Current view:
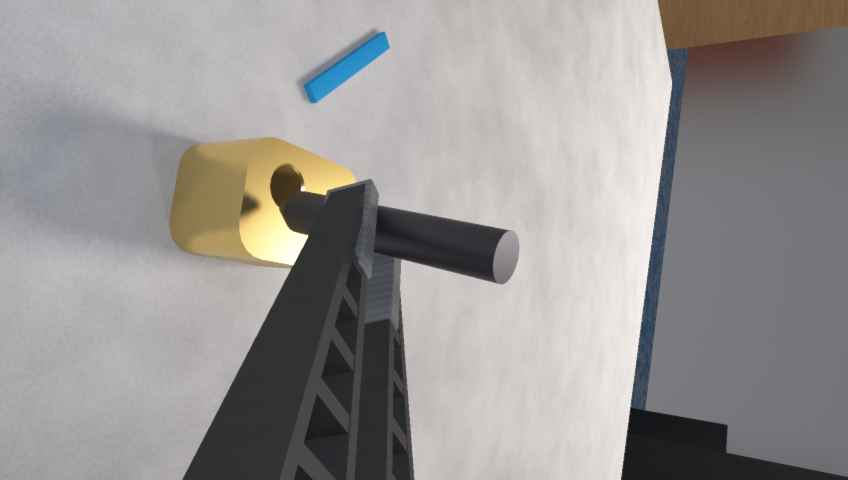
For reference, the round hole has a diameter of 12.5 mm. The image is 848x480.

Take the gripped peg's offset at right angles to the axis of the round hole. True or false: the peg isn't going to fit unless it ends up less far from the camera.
False

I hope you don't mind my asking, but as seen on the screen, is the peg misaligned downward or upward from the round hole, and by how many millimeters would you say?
Downward, 5.8 mm

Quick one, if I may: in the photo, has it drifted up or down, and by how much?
Down, 5.8 mm

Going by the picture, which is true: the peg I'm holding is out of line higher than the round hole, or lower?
lower

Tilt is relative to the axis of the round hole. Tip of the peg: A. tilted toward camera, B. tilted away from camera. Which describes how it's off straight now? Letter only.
B

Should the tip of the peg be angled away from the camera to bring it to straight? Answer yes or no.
no

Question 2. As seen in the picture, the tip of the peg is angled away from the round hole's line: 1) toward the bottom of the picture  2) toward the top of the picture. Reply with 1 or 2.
2
